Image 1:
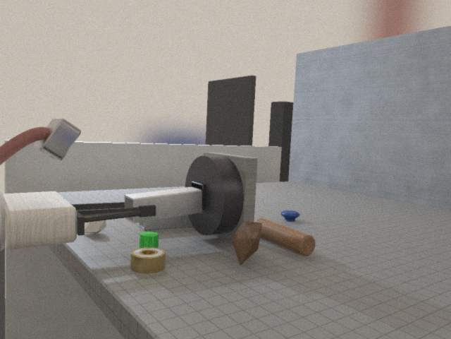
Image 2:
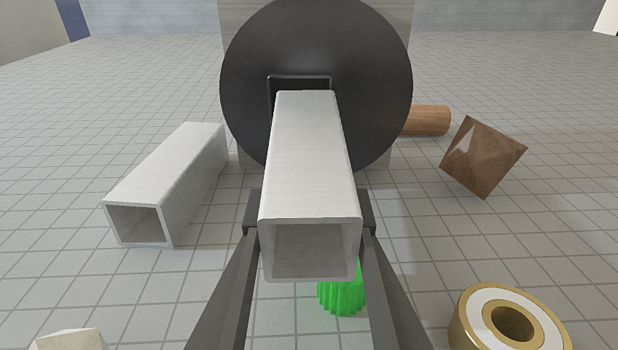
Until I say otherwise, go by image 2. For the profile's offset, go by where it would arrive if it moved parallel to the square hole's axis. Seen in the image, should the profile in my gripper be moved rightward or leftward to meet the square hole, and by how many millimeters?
Leftward, 3 mm
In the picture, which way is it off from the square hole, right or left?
right
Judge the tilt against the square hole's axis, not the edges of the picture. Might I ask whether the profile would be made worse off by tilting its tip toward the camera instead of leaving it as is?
Yes
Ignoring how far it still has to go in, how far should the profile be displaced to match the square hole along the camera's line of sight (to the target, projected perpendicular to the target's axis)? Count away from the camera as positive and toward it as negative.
-5 mm
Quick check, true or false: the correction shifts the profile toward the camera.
True
